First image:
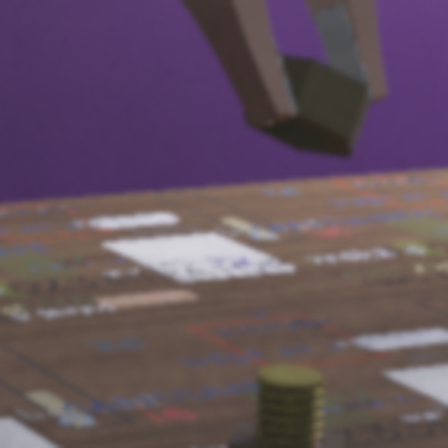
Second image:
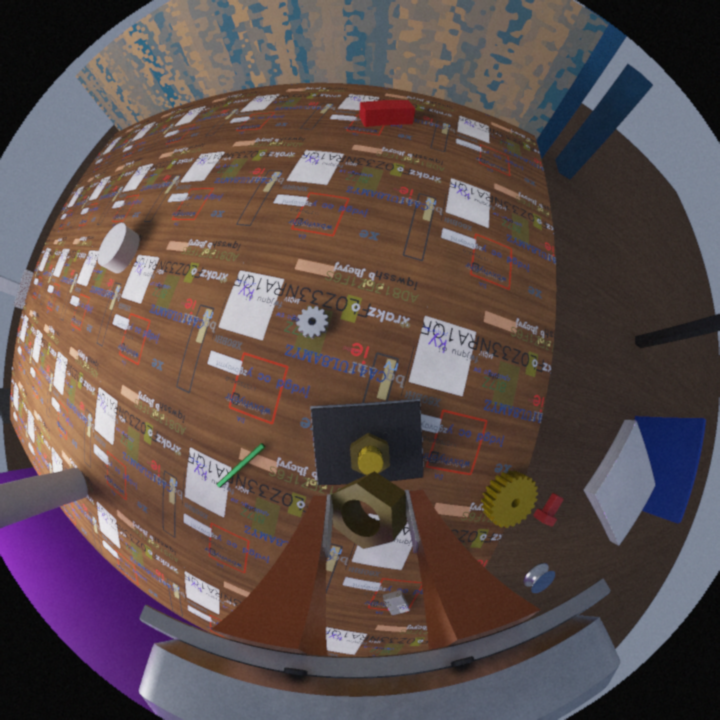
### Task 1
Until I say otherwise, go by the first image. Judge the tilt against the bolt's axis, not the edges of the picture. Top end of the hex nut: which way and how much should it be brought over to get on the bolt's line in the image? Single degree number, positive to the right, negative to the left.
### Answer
-16.3°
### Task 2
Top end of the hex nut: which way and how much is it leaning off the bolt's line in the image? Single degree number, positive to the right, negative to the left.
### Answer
16.3°
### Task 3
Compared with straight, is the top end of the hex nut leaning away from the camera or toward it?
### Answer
Away
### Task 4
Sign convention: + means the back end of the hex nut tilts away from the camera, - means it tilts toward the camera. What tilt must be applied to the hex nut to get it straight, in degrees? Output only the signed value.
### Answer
-27.0
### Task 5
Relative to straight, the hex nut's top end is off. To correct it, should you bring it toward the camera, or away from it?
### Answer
toward
